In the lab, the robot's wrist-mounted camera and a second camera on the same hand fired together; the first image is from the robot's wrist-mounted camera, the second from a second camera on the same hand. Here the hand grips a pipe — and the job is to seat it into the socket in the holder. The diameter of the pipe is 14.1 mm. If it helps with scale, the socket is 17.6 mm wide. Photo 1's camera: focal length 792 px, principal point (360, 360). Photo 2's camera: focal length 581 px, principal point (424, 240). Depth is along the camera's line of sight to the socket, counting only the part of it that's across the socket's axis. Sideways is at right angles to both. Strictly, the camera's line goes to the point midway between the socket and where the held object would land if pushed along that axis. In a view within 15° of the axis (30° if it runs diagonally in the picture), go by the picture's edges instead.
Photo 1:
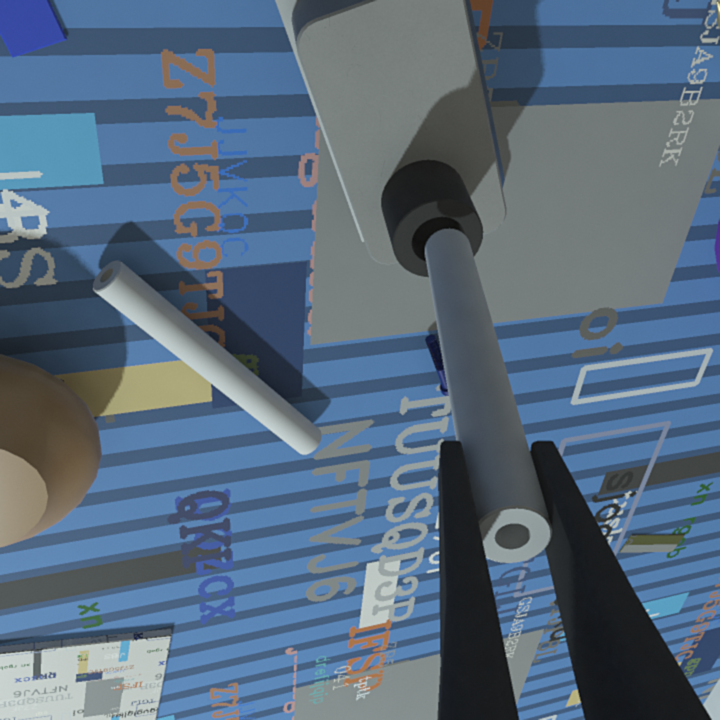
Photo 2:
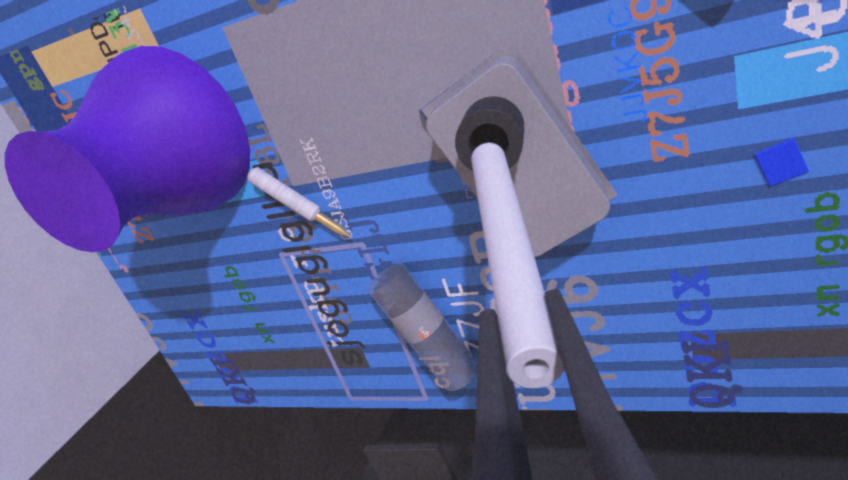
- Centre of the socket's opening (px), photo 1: (438, 240)
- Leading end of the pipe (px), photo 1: (447, 249)
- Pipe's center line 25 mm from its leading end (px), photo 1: (455, 286)
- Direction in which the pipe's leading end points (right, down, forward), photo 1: [0.00, -0.53, 0.85]
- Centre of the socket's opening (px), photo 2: (488, 143)
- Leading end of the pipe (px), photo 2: (488, 158)
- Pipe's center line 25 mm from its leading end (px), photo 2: (494, 185)
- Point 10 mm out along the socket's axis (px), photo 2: (486, 150)
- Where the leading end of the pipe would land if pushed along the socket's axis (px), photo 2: (490, 151)
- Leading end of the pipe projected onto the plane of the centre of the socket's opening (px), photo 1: (440, 230)
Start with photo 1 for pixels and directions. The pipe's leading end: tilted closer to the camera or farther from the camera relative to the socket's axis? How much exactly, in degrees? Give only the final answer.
11 degrees farther
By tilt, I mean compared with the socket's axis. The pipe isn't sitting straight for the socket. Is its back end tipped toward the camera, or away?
Toward
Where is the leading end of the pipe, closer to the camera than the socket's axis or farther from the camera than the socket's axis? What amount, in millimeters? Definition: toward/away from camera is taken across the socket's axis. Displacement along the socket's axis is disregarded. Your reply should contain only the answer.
3.1 mm closer
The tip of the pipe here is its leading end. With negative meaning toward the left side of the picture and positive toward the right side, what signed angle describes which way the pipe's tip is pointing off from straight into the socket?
+3°
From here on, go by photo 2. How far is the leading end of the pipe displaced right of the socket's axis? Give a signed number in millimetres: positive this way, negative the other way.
+1.6
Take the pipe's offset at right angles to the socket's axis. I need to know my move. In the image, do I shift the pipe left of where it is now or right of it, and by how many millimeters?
Left of it, 1.6 mm
